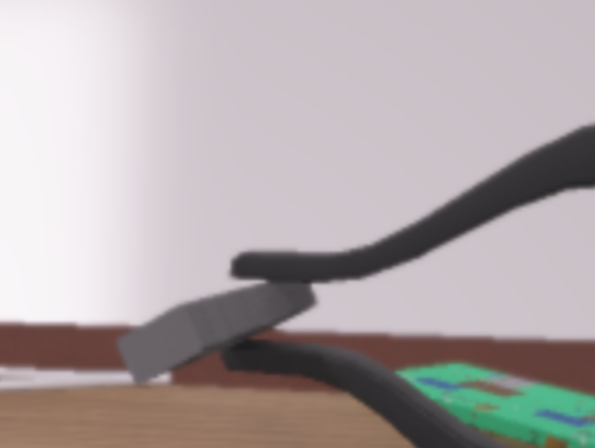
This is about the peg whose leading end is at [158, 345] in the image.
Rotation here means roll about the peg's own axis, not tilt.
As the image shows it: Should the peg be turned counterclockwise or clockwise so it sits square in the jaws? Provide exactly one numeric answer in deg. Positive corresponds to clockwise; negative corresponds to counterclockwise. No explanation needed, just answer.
31.3

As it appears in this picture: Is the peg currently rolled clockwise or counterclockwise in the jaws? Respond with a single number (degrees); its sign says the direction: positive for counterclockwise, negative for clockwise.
31.3
